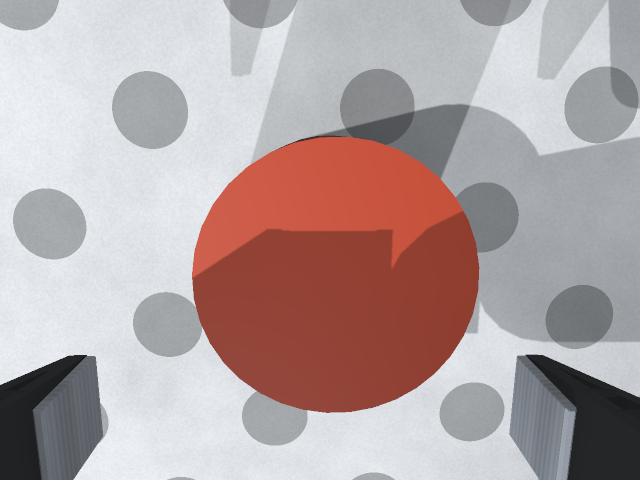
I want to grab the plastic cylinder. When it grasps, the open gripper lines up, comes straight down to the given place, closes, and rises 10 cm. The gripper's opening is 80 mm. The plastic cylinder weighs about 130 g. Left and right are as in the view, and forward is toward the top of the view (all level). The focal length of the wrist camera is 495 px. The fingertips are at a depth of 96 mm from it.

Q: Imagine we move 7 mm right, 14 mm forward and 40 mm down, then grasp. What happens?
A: It's held firmly, and lifts cleanly.

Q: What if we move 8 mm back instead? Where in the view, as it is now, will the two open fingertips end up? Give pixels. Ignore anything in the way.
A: (104, 434) and (508, 432)

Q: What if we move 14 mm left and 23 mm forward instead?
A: (8, 279) and (445, 280)

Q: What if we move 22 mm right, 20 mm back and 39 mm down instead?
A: (245, 388) and (530, 387)

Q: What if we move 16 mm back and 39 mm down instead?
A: (164, 374) and (452, 374)

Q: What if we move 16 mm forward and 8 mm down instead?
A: (110, 303) and (502, 304)

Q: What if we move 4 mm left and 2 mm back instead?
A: (82, 404) and (493, 403)

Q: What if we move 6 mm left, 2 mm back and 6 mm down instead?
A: (85, 388) and (471, 387)
